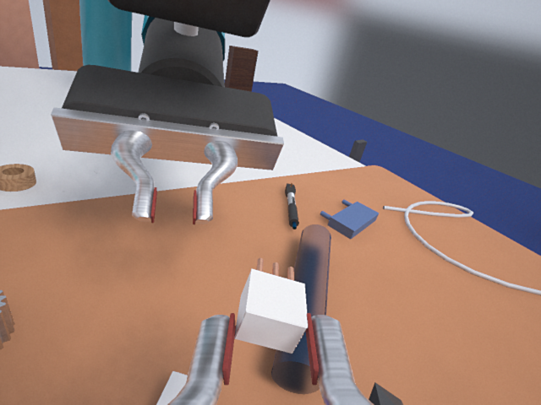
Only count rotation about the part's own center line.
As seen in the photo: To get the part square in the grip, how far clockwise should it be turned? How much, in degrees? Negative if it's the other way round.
-19

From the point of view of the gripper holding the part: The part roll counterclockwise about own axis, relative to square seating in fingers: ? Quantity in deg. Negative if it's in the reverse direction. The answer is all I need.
-19

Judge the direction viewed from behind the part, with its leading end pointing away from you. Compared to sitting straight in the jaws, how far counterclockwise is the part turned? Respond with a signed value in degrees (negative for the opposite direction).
-19

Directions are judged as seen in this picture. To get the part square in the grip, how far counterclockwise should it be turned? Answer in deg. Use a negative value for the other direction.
19
